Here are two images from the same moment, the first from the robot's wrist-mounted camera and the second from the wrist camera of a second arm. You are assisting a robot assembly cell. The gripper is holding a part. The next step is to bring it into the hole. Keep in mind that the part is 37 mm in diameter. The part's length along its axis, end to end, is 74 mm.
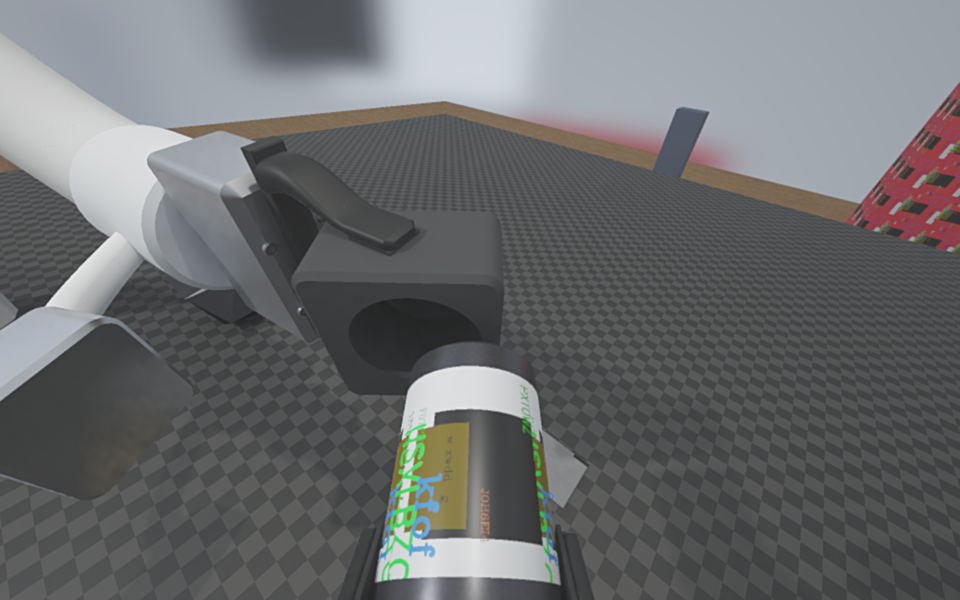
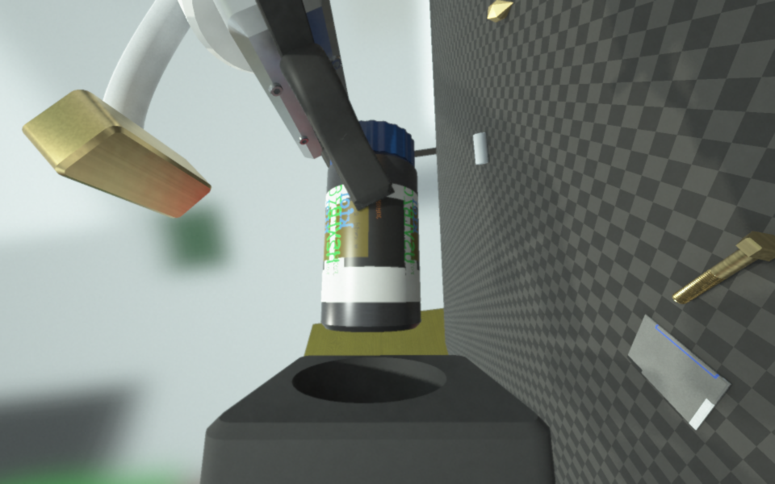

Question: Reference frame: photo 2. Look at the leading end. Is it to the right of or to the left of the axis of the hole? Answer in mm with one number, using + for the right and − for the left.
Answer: 0.2
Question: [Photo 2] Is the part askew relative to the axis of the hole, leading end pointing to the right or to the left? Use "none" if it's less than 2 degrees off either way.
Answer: none
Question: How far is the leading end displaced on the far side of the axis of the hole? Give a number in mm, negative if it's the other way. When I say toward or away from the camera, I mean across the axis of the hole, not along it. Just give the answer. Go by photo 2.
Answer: 19.0
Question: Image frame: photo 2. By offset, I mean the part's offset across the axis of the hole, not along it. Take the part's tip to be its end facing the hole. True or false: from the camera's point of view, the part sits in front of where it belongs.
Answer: False
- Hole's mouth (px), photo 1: (417, 344)
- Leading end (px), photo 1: (473, 374)
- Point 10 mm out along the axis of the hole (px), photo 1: (412, 370)
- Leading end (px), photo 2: (371, 326)
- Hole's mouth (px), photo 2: (370, 374)
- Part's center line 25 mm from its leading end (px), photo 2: (372, 260)
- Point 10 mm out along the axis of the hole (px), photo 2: (370, 338)
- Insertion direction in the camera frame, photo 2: [0.00, 0.98, -0.19]
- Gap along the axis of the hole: 11.3 mm
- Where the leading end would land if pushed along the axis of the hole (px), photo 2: (371, 359)
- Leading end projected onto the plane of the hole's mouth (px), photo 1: (474, 344)
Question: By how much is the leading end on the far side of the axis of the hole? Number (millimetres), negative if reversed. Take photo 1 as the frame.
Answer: -3.4
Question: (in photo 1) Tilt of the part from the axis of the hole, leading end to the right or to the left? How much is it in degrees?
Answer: Left, 1 degree
